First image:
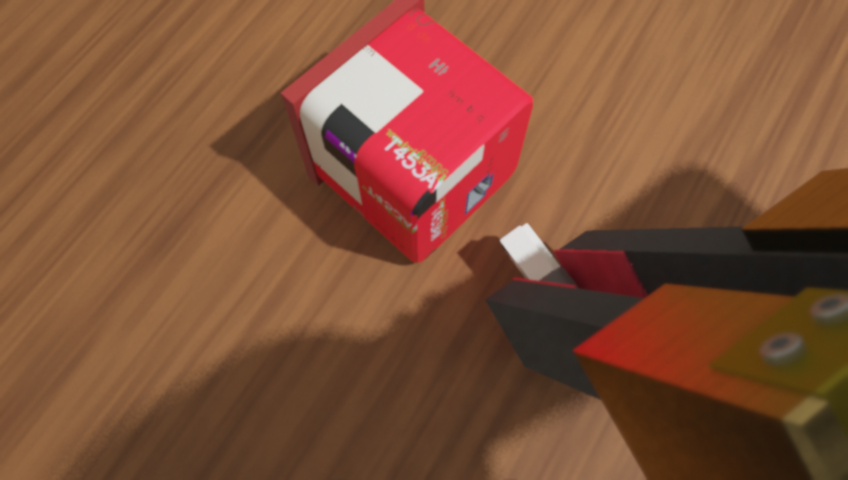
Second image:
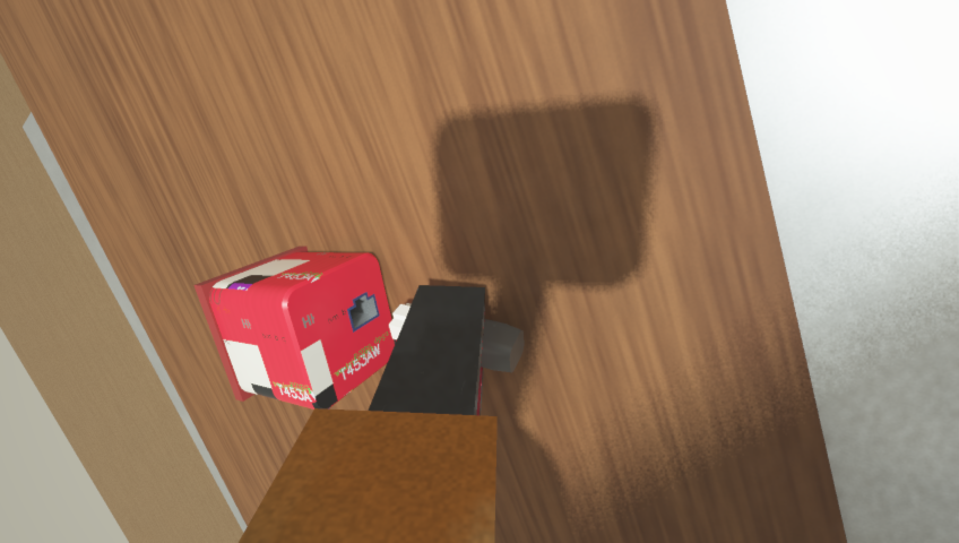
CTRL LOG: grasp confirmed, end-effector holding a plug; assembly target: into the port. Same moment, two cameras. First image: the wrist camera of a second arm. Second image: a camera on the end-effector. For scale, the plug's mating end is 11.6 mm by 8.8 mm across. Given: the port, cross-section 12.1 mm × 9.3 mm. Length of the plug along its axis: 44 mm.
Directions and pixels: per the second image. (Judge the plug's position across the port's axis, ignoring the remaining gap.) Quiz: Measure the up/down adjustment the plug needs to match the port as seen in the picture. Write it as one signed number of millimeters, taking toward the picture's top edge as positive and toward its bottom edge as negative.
+1.5 mm

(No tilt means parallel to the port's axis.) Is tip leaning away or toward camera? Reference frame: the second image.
toward

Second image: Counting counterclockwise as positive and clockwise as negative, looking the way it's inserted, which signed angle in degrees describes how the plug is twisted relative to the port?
15°

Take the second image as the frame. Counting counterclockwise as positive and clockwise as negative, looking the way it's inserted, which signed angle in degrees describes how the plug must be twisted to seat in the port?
-15°

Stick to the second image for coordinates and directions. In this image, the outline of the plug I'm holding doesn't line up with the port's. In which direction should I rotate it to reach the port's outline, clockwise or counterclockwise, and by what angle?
Clockwise, 15°.

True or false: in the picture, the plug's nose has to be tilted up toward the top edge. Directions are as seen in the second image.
False

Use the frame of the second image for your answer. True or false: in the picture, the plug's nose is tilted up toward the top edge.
True

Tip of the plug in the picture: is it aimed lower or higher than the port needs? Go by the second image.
higher

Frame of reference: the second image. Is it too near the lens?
No

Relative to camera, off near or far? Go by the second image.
Far

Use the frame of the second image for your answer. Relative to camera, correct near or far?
Near
